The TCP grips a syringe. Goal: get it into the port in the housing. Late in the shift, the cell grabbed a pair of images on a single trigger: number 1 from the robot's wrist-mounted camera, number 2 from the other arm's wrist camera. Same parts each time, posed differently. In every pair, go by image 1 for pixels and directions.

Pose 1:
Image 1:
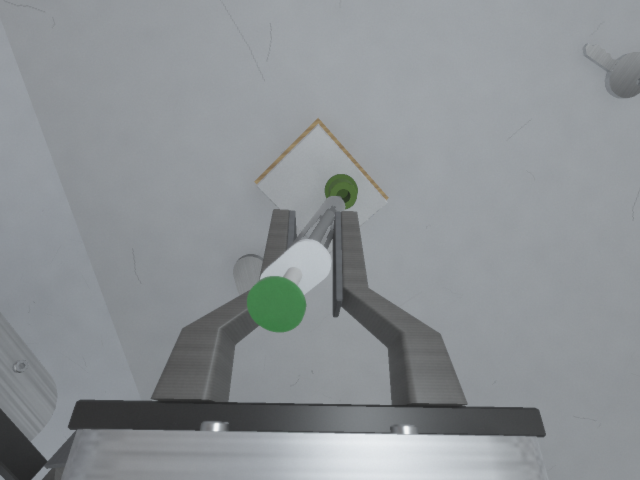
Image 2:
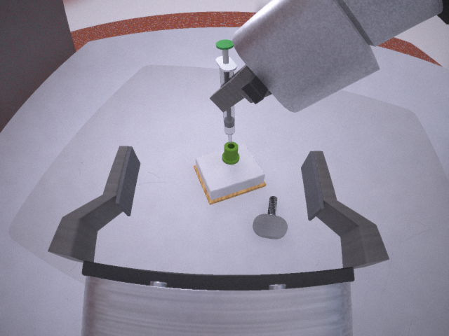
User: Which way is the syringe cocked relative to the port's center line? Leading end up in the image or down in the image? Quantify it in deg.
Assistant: 0.3° up
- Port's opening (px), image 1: (343, 196)

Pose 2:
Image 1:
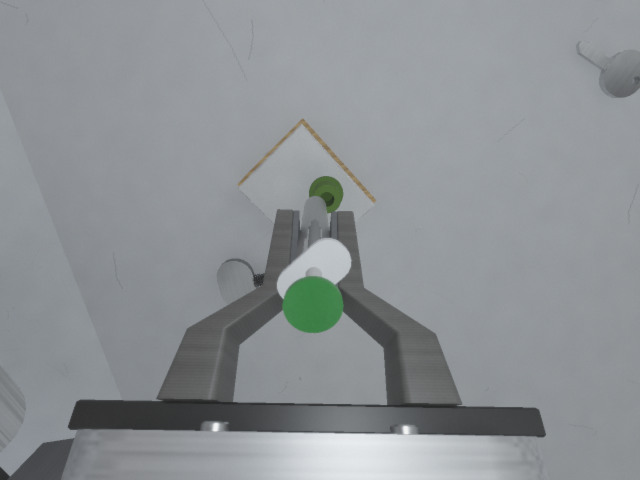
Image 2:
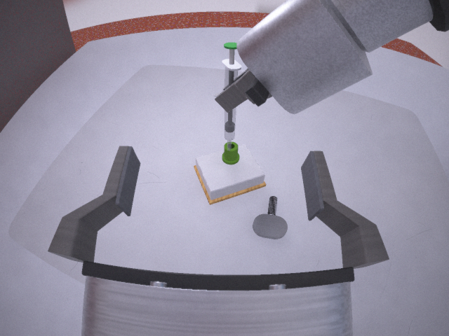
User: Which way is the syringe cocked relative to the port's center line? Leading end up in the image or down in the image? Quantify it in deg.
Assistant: 0.0°
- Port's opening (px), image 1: (326, 199)

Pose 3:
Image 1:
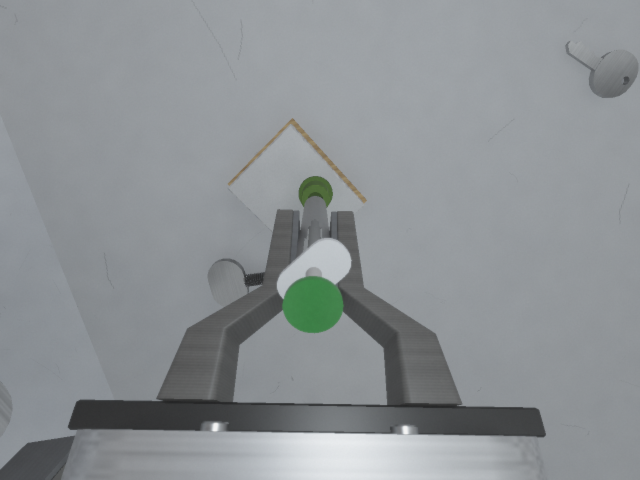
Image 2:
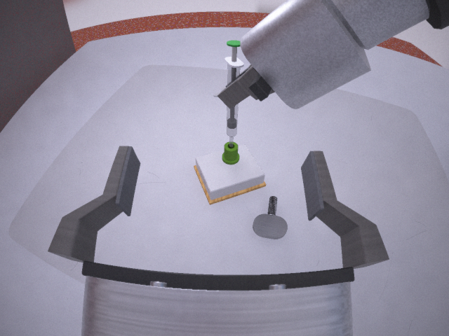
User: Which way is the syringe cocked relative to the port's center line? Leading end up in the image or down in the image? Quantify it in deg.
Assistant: 0.0°
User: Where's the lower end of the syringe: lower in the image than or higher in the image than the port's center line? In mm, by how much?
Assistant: 0.0 mm
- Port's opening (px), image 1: (315, 199)

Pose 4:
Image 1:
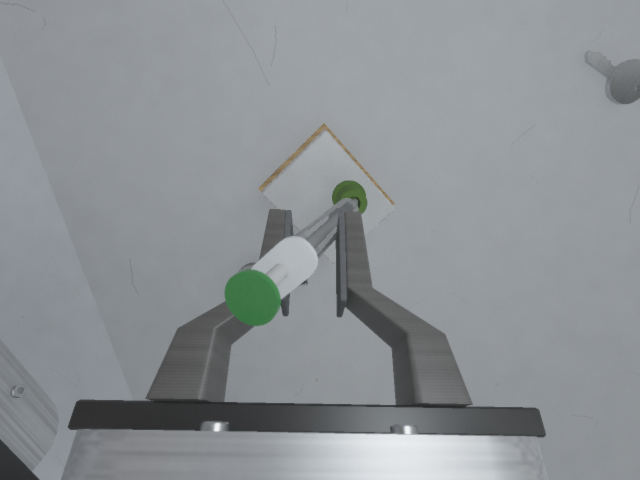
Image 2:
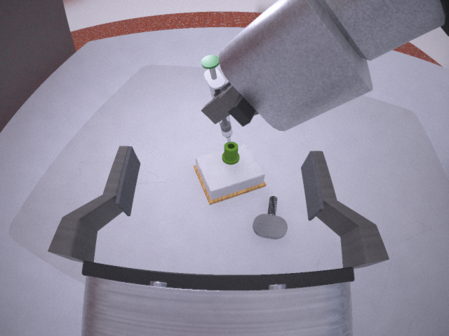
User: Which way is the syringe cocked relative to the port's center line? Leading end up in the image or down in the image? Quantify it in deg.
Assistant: 0.7° down
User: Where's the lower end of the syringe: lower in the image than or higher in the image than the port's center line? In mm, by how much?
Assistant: 1.9 mm higher
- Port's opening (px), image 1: (353, 203)
